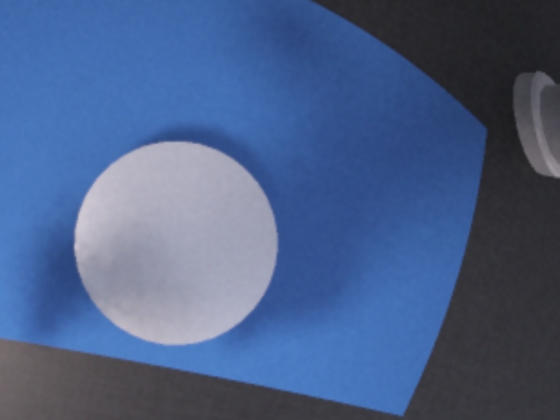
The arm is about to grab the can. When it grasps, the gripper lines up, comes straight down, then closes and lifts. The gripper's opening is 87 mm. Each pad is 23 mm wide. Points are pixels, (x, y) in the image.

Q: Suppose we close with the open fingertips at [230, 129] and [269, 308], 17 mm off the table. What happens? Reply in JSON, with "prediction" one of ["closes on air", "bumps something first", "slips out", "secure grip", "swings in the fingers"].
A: {"prediction": "slips out"}
